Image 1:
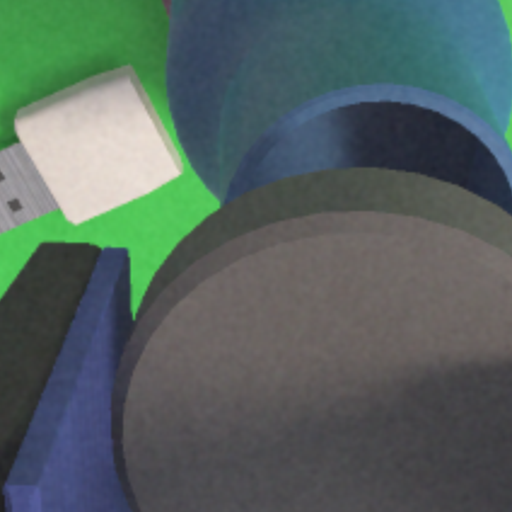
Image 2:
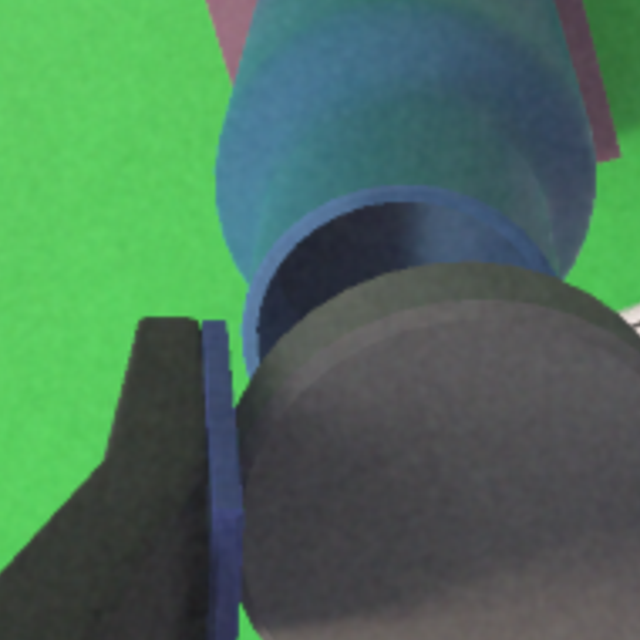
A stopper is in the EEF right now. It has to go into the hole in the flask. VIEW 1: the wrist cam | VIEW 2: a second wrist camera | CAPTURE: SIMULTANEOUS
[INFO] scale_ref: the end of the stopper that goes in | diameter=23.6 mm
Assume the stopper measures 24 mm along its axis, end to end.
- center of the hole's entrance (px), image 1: (378, 238)
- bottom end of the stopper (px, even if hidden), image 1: (368, 288)
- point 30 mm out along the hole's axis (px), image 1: (420, 418)
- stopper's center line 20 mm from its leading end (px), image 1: (362, 418)
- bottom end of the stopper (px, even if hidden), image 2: (426, 388)
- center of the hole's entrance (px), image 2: (403, 339)
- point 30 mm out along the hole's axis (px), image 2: (403, 504)
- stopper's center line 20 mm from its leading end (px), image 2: (460, 503)
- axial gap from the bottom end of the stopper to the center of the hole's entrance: 0.97 cm
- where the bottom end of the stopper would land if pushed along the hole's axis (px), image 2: (424, 340)
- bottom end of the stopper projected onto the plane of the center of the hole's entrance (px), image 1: (358, 238)
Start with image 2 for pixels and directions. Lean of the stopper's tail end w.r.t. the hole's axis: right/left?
right
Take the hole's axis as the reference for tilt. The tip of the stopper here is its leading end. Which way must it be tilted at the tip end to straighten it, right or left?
right
